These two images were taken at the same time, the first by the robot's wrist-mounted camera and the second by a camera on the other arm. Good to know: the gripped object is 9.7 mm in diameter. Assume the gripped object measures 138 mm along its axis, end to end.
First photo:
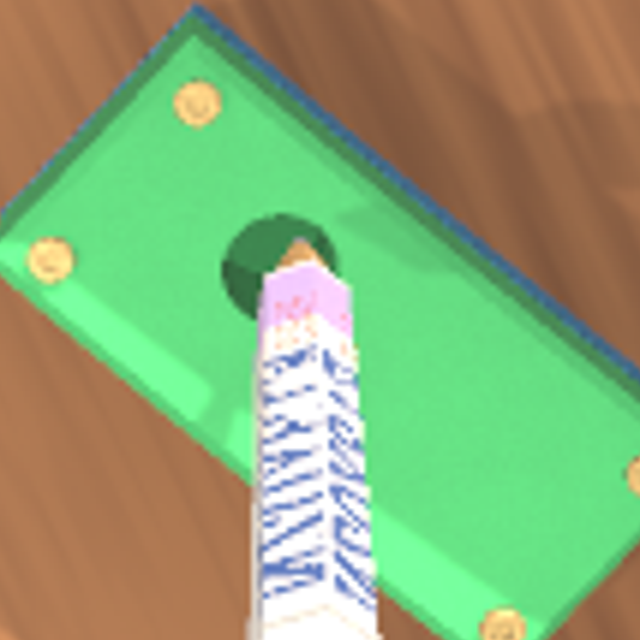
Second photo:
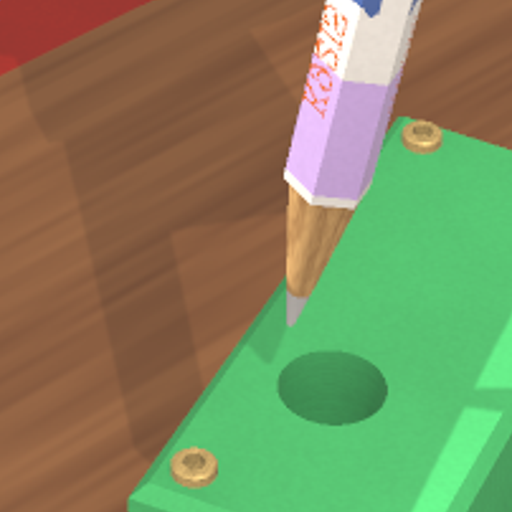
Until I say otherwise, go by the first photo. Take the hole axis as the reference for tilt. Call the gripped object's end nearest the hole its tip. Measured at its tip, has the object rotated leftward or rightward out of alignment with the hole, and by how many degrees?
Rightward, 2°
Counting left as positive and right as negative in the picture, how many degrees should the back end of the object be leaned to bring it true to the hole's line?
-2°
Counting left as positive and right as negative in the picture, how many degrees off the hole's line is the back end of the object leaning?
2°
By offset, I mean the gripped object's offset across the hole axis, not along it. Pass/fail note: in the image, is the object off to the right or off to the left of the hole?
Off to the right
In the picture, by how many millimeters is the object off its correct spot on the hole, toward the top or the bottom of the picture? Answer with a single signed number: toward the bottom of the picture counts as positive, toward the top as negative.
-4.9 mm
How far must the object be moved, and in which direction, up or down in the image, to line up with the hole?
4.9 mm down
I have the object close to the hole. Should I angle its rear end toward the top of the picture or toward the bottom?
Top
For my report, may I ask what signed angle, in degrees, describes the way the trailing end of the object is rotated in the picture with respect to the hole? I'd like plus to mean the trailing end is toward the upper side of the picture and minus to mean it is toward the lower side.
-10°
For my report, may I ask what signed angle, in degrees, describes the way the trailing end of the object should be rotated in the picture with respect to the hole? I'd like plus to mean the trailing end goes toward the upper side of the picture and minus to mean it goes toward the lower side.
+10°
